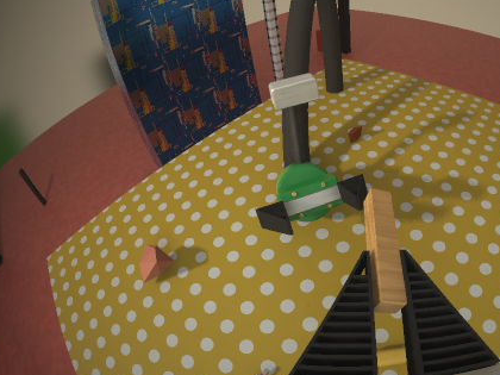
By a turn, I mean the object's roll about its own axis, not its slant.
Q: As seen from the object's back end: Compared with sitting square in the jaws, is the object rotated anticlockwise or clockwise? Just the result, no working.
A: clockwise
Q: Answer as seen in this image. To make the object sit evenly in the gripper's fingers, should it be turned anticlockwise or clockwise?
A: anticlockwise
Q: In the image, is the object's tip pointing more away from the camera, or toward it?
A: away
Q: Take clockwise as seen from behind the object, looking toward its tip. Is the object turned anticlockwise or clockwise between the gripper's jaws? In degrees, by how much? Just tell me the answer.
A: clockwise, 19°
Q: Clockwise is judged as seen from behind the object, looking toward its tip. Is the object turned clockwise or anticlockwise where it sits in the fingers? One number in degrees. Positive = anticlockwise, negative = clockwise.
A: -19
